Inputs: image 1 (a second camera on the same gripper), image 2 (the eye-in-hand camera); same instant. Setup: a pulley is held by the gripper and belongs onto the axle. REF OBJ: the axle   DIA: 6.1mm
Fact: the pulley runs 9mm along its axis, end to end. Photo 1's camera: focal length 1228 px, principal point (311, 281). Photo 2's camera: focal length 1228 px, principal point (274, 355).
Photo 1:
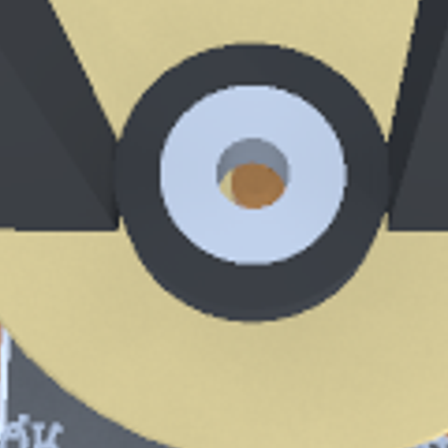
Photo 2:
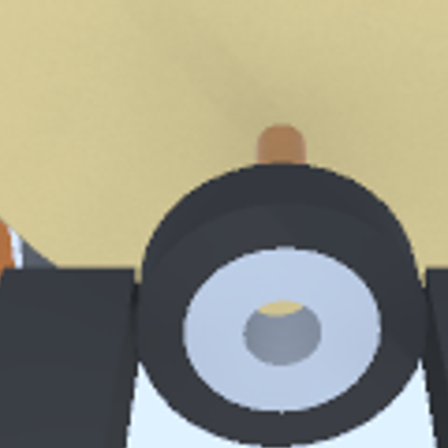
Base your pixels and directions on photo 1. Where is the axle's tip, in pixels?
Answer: (257, 179)
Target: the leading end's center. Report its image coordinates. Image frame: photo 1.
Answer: (252, 196)
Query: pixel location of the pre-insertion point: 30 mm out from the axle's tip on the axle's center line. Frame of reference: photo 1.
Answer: (244, 86)
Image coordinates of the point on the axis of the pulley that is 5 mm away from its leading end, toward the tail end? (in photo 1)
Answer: (252, 184)
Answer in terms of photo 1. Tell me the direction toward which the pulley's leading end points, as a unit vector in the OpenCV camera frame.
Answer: [-0.05, 0.19, 0.98]
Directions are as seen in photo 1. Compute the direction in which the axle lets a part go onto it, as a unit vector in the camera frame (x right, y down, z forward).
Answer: [-0.01, 0.19, 0.98]
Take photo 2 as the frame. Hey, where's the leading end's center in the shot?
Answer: (278, 284)
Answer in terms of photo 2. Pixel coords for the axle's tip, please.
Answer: (282, 262)
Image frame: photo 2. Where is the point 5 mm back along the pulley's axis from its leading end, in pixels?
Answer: (280, 310)
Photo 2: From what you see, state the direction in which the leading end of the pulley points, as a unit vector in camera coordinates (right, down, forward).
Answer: [-0.05, -0.57, 0.82]
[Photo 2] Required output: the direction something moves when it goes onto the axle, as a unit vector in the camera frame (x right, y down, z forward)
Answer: [0.00, -0.57, 0.82]
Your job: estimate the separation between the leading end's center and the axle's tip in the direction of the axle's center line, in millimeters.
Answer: 0.8 mm
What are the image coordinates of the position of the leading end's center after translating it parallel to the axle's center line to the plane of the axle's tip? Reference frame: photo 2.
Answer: (278, 280)
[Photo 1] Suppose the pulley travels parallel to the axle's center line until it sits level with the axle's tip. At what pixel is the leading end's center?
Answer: (252, 198)
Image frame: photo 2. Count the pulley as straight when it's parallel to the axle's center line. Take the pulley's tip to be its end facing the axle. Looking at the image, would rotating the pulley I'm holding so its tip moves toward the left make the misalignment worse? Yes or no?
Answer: Yes
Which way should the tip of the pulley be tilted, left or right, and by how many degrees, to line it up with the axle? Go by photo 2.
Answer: Right, 3 degrees
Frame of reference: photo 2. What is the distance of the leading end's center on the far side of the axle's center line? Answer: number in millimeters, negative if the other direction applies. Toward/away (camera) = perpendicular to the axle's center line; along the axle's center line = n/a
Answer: 2.2
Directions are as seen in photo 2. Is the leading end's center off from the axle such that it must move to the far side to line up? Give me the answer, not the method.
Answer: no
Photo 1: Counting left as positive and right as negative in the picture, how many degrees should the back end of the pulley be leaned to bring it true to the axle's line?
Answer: 3°
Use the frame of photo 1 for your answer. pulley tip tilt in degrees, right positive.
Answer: -3
